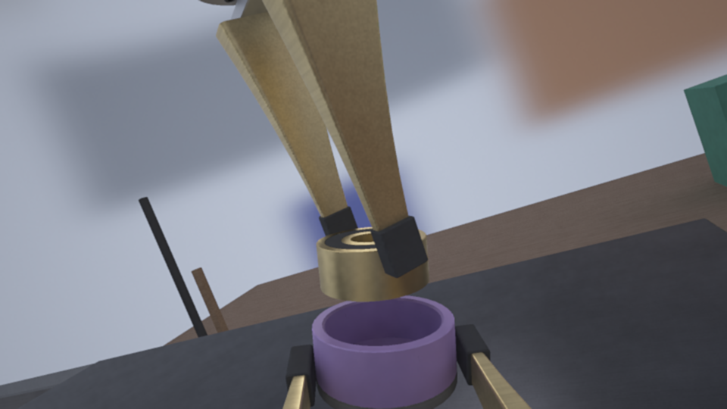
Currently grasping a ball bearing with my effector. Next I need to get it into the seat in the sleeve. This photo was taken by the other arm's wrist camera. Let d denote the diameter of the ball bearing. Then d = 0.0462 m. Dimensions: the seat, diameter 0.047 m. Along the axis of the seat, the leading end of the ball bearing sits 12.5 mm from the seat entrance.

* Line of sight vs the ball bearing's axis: 71°
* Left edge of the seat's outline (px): x=324, y=321
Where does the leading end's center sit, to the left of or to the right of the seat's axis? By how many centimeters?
0.2 cm left
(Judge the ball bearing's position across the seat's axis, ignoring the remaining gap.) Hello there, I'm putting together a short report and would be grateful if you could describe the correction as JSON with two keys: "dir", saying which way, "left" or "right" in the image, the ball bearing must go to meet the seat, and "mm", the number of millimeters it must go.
{"dir": "right", "mm": 2}
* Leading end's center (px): x=374, y=280
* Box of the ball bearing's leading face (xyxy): [320, 264, 429, 301]
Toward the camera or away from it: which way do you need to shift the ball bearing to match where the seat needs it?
Toward
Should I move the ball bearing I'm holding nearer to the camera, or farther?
I should move it nearer.
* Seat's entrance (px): x=382, y=318
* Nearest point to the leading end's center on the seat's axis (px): x=380, y=287
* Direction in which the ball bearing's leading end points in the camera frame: [0.09, 0.99, 0.12]
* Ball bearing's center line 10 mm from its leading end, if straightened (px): x=373, y=257
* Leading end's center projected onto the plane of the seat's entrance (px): x=376, y=309
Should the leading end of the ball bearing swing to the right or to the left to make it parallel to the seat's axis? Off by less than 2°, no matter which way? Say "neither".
neither
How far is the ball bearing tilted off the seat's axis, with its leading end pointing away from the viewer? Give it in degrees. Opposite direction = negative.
2
